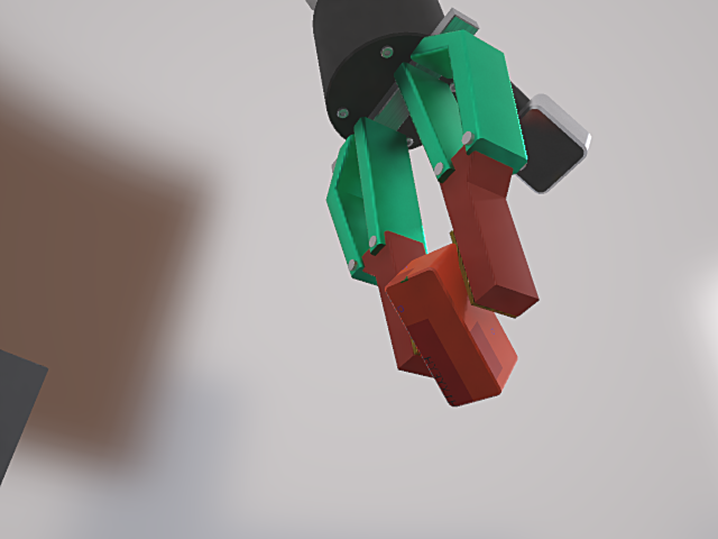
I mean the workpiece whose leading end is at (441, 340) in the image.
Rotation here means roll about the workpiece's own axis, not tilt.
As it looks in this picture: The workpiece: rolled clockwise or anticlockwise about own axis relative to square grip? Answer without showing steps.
clockwise
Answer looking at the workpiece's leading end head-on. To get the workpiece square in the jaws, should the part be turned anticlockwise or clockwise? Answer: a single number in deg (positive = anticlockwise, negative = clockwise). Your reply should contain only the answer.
18.7
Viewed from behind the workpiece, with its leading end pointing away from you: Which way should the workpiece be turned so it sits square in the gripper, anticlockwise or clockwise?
clockwise
